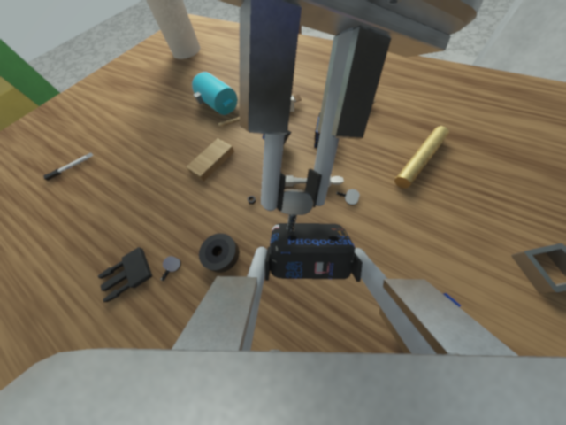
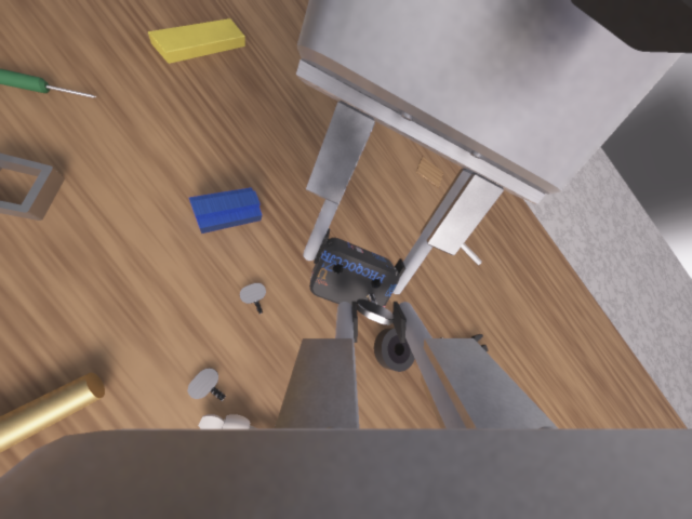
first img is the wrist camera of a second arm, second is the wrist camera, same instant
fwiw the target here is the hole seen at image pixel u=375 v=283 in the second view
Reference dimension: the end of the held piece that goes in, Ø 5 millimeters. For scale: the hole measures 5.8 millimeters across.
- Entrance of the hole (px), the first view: [292, 237]
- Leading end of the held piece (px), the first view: [290, 229]
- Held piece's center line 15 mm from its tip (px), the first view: [293, 208]
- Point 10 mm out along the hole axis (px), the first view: [293, 222]
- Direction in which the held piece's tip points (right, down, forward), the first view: [-0.11, 0.88, 0.47]
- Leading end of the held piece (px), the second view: [370, 297]
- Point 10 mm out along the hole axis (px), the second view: [379, 291]
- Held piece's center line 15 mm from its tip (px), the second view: [373, 307]
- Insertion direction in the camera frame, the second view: [-0.06, -0.35, 0.94]
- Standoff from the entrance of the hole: 0.5 mm
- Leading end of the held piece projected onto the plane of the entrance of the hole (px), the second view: [370, 296]
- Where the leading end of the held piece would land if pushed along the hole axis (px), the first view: [290, 230]

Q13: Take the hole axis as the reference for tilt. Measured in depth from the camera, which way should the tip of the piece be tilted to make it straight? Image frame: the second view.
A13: Toward the camera

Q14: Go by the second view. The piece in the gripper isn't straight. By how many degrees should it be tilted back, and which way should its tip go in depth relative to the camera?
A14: 7.9°, tip toward the camera

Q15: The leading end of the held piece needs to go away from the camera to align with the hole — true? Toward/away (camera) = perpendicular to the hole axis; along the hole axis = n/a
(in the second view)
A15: No

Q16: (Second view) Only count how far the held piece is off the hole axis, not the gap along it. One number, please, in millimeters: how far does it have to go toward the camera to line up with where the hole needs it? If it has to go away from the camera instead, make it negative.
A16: +7.1 mm

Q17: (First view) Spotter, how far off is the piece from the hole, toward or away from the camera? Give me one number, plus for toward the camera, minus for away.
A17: -8.9 mm
